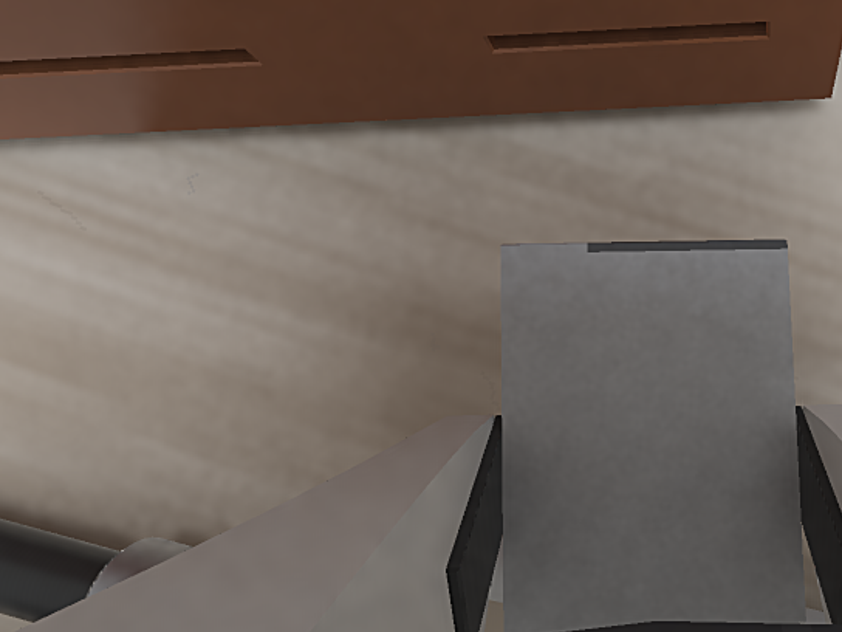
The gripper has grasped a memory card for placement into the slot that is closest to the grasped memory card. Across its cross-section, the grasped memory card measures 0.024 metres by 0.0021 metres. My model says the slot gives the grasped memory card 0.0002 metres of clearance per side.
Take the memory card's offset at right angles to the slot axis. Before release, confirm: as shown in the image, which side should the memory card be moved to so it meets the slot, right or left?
Left
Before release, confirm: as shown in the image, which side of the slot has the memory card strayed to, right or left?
Right
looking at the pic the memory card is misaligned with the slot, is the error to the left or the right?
to the right
